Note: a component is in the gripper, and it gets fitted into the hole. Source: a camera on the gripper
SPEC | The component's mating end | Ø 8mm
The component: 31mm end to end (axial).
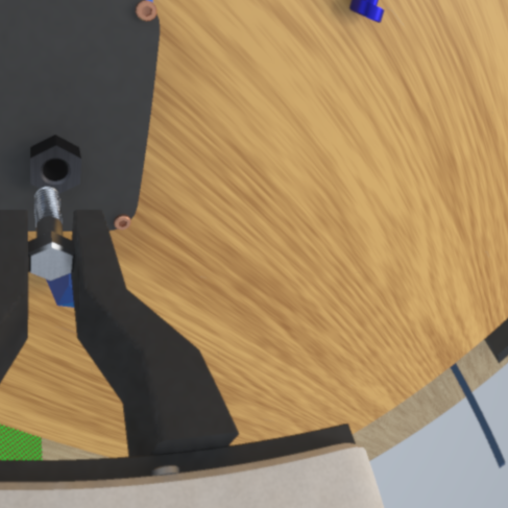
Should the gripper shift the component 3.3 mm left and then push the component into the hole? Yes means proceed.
No. That move goes the wrong way. Tilt the component's back end 3.1° toward the camera, pivoting on its tip. Move the component 3.3 mm right. Then slide it straight in.
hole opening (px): (55, 171)
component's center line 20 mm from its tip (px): (49, 238)
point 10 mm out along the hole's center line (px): (56, 186)
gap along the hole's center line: 15.5 mm
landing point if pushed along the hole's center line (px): (45, 171)
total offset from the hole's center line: 3.3 mm
